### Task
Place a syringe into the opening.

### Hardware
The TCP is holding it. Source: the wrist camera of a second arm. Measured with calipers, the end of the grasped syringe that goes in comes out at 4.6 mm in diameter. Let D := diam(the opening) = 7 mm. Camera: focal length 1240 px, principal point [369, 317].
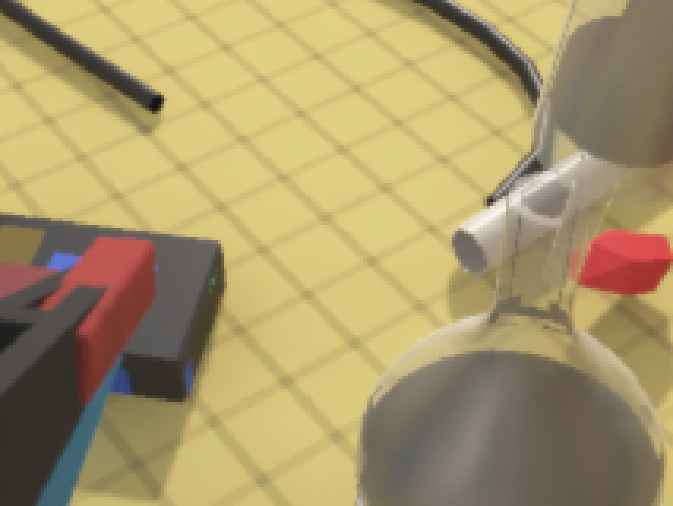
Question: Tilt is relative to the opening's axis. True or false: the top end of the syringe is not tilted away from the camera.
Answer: True

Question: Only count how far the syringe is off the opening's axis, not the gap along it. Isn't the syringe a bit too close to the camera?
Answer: Yes

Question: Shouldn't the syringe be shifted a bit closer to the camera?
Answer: No

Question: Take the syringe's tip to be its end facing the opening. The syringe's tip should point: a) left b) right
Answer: b

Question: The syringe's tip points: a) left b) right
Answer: a

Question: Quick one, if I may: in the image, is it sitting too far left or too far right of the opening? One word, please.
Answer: right
